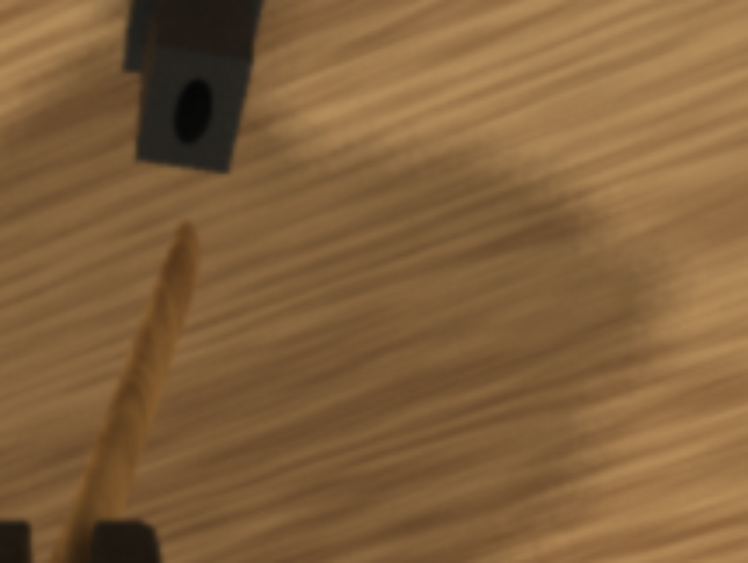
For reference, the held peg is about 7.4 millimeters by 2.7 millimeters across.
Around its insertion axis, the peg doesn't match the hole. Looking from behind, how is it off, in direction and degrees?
Counter-clockwise by 10°

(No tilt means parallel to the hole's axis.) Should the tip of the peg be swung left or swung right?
It should be swung left.

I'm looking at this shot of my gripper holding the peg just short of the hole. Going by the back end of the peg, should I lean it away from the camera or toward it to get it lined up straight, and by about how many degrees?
Away from the camera, 21°

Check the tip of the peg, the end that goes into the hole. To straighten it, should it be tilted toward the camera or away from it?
Toward the camera

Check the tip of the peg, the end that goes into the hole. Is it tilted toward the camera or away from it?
Away from it
